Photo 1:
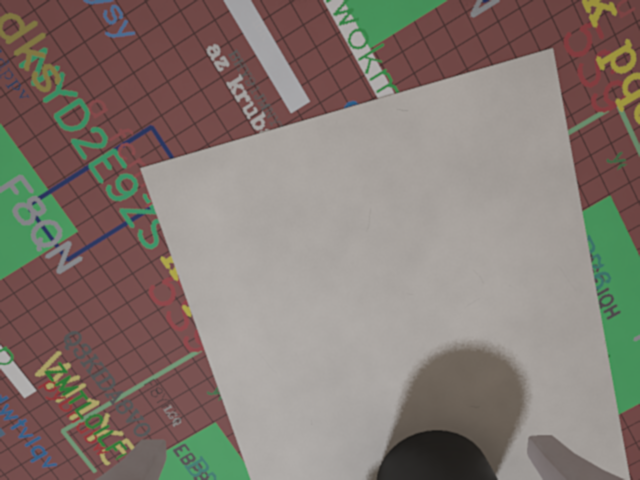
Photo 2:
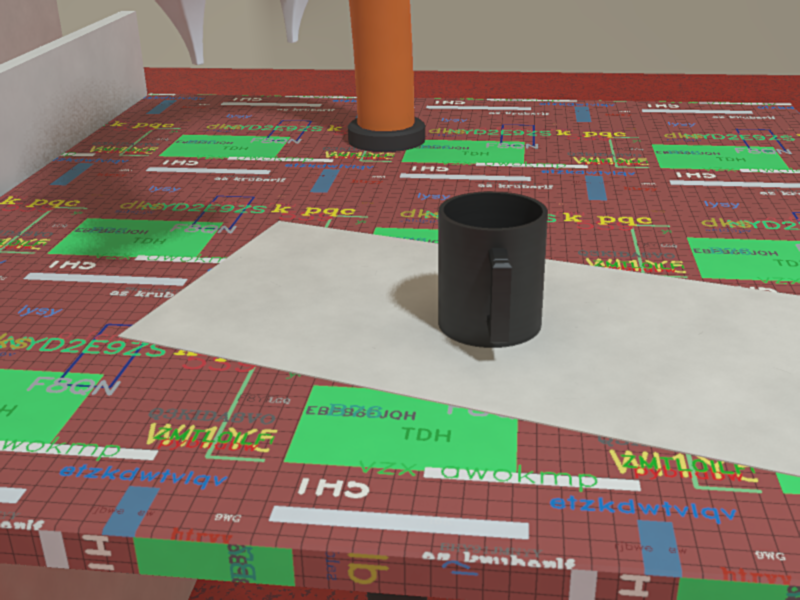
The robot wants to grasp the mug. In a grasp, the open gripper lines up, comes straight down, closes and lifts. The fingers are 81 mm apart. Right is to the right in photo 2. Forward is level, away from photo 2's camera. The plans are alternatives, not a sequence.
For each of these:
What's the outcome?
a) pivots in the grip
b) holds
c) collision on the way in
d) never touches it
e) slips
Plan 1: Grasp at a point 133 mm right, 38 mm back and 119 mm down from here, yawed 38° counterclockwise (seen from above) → e
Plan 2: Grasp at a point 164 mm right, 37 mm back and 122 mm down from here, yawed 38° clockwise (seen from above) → b
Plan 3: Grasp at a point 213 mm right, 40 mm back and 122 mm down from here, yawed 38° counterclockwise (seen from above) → d
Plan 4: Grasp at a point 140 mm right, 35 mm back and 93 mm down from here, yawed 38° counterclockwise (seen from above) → d
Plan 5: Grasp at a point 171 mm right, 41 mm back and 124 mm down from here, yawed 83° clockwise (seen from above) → c
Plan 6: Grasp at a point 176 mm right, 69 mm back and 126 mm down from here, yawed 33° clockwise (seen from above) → b
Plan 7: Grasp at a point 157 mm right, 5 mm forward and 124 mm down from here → c
